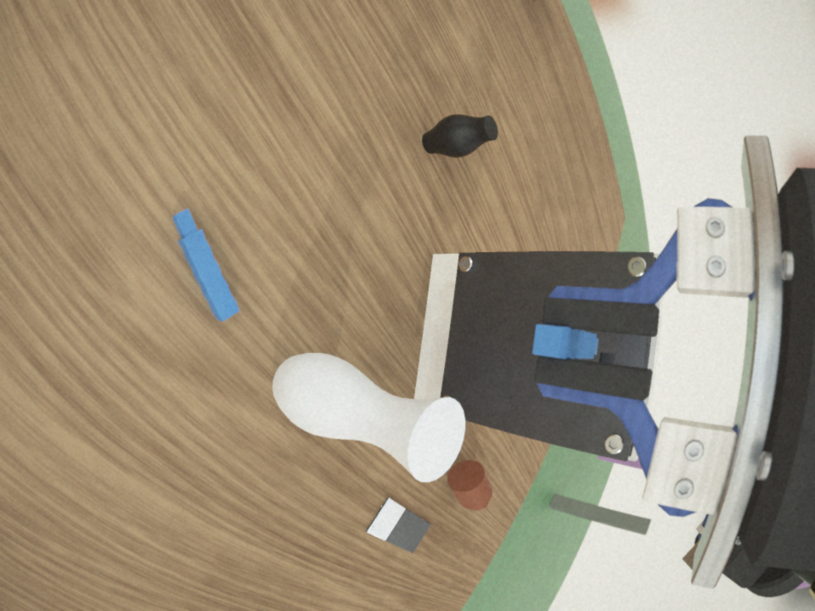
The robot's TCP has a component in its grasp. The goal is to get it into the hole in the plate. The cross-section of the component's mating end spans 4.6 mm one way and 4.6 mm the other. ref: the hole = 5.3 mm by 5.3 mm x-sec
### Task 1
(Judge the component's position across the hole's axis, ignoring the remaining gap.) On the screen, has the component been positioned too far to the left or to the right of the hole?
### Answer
It has been positioned too far to the left.

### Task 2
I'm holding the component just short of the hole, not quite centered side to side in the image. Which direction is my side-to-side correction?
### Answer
Rightward.

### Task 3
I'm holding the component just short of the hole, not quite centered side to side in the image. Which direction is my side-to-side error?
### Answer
Leftward.

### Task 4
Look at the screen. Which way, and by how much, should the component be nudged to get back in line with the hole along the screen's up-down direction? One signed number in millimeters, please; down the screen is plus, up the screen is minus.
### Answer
+4.7 mm

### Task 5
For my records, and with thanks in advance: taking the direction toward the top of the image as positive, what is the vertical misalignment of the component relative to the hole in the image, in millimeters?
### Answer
+4.7 mm

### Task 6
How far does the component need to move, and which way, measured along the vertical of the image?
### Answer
4.7 mm toward the bottom
